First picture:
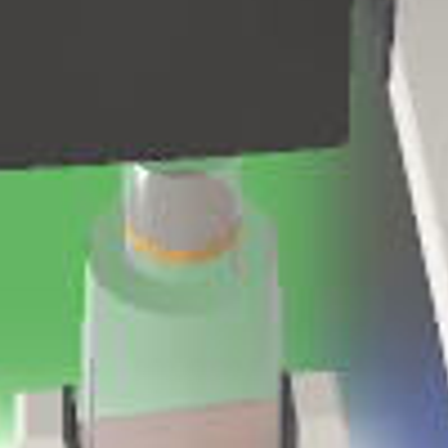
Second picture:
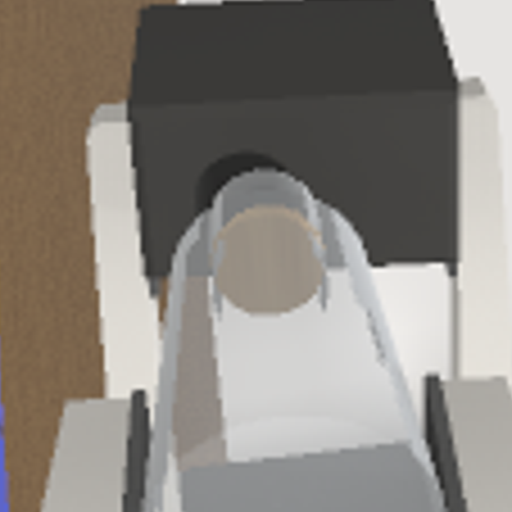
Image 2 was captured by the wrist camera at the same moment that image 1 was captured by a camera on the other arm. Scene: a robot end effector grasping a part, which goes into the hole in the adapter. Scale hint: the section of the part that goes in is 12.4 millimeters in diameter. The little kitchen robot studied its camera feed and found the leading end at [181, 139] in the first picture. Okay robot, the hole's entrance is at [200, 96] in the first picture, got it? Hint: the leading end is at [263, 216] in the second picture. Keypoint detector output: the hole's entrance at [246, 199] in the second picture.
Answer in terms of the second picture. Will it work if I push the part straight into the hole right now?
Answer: Not yet. Swing the part's tail end 3.2 deg farther from the camera, pivoting on its leading end. Move the part 2 mm left and 1 mm farther from the camera. Then slide it straight in.
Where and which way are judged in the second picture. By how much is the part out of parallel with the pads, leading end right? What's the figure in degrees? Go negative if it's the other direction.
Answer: -1.3
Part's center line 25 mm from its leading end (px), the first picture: [181, 299]
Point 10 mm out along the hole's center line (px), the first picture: [202, 171]
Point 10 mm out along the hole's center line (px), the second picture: [247, 240]
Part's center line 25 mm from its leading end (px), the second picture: [273, 320]
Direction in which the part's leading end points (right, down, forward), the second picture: [-0.05, -0.48, 0.88]
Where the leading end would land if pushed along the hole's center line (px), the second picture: [262, 191]
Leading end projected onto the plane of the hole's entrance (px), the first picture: [179, 92]
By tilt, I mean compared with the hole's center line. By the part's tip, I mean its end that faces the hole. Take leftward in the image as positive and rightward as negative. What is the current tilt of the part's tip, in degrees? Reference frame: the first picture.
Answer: -1.6°
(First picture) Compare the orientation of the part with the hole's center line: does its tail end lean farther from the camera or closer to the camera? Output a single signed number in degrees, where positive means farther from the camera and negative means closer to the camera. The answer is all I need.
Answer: 3.1
